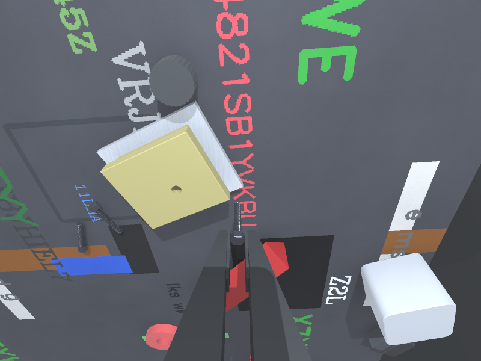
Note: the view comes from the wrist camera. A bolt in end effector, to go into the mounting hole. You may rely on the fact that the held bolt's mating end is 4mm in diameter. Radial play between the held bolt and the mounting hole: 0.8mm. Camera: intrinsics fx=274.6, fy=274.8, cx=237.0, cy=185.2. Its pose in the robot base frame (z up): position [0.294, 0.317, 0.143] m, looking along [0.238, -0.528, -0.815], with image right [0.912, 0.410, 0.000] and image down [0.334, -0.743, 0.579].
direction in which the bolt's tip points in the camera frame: [0.00, -0.58, 0.81]
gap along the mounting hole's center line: 2.5 mm
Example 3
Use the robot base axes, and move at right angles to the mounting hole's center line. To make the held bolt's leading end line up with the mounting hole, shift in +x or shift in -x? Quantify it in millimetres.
34.1 mm -x
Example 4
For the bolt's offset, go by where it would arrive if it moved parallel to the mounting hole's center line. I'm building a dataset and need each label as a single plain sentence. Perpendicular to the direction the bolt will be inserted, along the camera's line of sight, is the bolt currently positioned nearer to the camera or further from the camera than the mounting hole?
It is positioned further from the camera.
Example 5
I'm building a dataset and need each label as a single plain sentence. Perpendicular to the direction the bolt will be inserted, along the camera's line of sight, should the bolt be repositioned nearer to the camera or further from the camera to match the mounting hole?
It should be repositioned nearer to the camera.
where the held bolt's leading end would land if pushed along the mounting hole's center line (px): (237, 201)
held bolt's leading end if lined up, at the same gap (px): (175, 192)
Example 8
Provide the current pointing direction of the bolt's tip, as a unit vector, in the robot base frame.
[0.00, 0.00, -1.00]
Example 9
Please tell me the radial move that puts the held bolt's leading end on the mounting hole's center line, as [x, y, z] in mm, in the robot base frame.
[-34.1, -6.2, 0.0]
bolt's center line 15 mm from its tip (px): (237, 222)
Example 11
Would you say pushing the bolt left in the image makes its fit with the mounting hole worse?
No
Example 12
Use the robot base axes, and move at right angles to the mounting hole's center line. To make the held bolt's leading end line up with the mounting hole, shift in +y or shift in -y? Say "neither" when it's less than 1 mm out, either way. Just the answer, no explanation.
-y
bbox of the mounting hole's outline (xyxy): [171, 185, 181, 193]
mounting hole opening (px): (176, 189)
